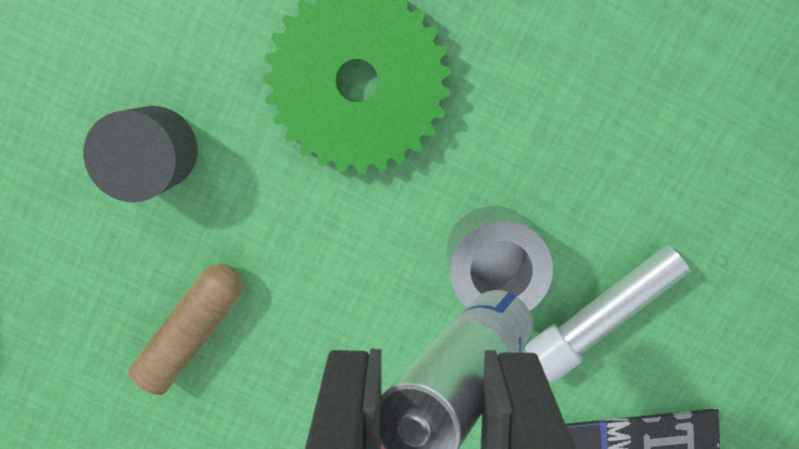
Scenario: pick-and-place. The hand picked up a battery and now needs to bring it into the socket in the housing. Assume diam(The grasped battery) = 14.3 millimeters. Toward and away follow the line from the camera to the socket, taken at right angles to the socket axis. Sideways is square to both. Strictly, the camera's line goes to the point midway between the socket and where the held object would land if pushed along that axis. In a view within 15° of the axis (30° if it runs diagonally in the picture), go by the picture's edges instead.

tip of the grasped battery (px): (500, 321)
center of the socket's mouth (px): (501, 271)
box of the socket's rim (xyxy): [470, 241, 532, 300]
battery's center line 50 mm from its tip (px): (415, 428)
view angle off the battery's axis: 24 deg
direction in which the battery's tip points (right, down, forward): [0.38, -0.21, 0.90]
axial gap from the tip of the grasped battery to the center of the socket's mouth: 37.5 mm
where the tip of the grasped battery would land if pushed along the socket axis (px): (482, 272)
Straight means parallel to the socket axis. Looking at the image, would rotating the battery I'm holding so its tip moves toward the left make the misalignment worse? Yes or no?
No
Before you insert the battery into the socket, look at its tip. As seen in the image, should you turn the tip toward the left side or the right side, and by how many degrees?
The left side, 20 degrees
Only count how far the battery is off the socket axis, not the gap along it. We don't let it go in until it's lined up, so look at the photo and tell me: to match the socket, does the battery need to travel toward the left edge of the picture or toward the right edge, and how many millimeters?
Toward the right edge, 4.7 mm
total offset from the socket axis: 5.0 mm
